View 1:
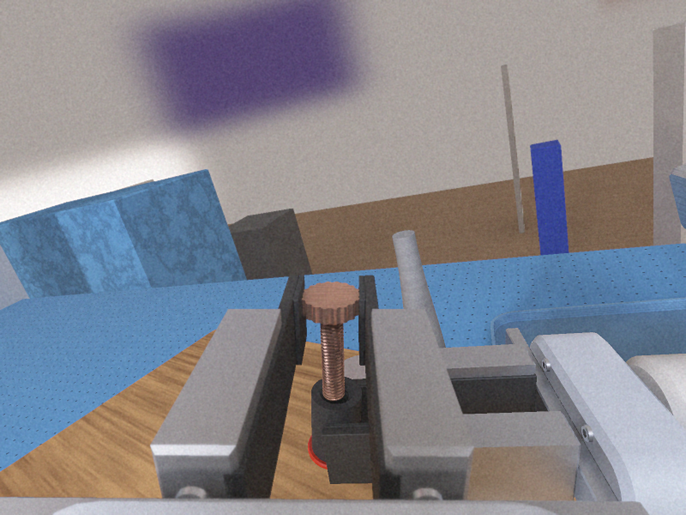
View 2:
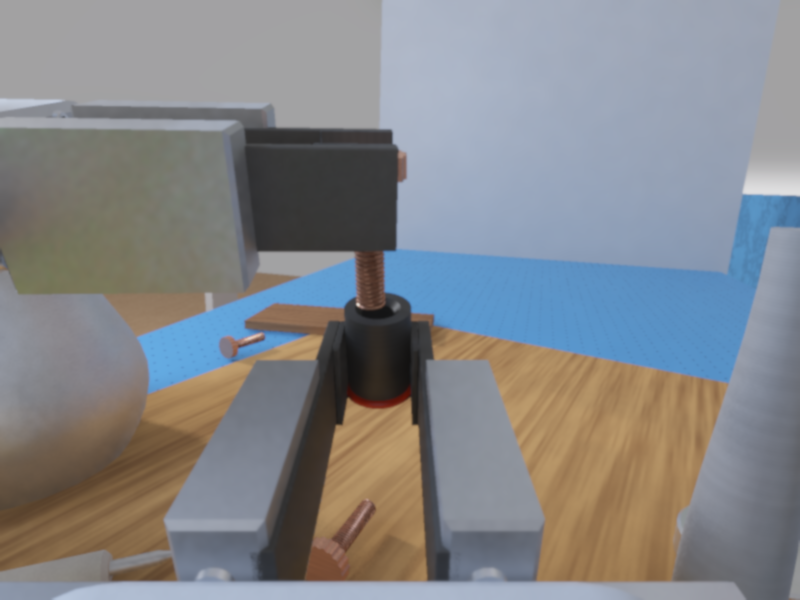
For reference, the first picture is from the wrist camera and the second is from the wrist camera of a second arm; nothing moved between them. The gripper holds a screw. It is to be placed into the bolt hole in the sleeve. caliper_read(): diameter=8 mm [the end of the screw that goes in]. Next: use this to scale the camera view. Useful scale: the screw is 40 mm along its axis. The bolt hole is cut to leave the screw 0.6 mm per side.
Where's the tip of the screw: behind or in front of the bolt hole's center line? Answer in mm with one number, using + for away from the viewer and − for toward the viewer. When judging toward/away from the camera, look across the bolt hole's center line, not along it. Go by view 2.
0.9

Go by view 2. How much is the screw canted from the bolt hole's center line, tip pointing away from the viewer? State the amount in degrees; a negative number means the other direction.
-1.9

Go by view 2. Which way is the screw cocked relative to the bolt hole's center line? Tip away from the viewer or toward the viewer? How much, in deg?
toward, 1.9°

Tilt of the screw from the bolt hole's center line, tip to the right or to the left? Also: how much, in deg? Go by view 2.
left, 0.1°
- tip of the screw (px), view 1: (333, 393)
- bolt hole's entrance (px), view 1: (336, 391)
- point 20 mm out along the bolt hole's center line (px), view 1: (337, 345)
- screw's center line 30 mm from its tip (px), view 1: (331, 320)
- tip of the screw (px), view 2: (370, 303)
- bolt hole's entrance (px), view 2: (377, 307)
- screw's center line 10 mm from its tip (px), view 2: (369, 270)
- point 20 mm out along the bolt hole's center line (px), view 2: (376, 238)
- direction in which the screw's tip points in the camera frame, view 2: [0.00, 0.89, 0.45]
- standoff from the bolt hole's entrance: 0.8 mm
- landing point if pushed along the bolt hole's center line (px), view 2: (371, 306)
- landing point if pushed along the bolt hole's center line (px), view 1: (333, 395)

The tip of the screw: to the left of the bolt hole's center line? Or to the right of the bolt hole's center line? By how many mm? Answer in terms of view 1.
left, 1.0 mm

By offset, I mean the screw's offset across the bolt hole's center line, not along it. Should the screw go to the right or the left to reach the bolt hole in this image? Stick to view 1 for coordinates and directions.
The right
